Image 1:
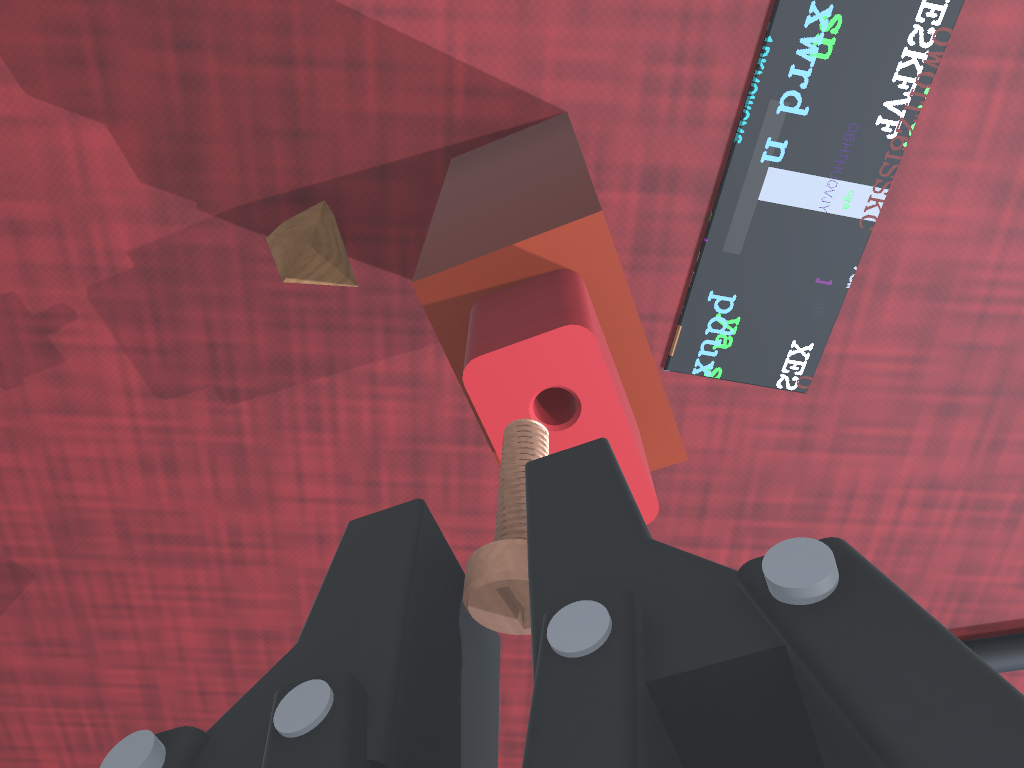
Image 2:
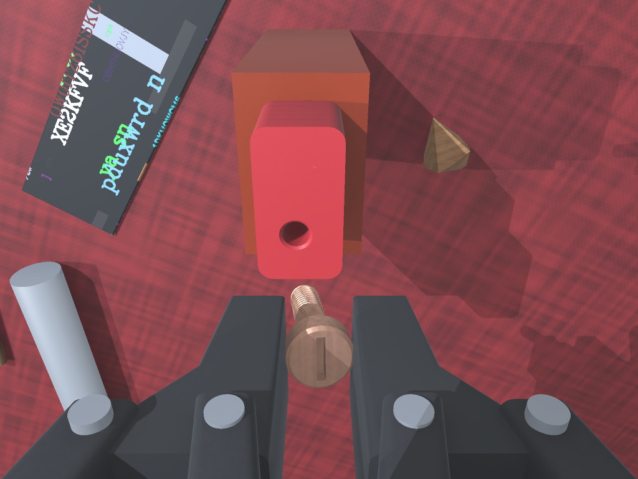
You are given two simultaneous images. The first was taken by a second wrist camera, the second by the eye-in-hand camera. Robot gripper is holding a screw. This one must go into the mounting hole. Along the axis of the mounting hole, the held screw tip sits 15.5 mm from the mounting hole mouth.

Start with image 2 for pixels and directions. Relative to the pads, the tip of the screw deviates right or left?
Left
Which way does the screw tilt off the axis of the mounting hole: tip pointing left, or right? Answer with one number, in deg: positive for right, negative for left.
-7
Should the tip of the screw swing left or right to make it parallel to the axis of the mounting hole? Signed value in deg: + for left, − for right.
-7
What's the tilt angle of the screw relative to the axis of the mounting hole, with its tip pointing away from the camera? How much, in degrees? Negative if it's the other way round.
12
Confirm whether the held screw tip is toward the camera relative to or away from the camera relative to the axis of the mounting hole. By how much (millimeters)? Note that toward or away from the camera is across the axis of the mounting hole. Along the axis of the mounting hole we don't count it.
Away, 6 mm
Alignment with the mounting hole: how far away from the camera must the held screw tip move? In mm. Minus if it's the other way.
-6
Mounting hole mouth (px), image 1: (555, 408)
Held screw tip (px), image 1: (526, 433)
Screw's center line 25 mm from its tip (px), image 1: (516, 604)
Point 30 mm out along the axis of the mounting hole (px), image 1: (566, 538)
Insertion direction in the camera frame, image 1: [0.00, -0.47, 0.88]
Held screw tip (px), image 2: (304, 297)
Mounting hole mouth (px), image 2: (295, 235)
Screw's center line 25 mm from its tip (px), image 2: (320, 358)
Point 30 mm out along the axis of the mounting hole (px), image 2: (289, 314)
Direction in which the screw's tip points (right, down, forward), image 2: [-0.13, -0.29, 0.95]
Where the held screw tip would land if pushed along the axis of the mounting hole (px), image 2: (306, 259)
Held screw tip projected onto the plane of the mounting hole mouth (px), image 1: (524, 377)
